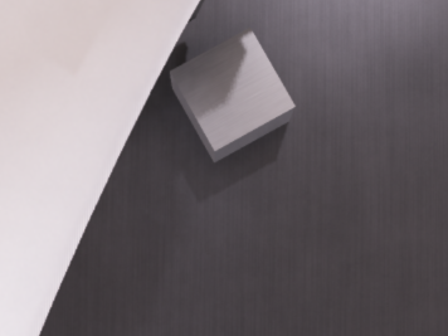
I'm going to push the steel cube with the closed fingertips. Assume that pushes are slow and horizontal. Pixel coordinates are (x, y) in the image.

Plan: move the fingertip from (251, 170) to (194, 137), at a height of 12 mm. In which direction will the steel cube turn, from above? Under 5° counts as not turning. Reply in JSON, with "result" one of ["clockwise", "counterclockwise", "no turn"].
{"result": "clockwise"}
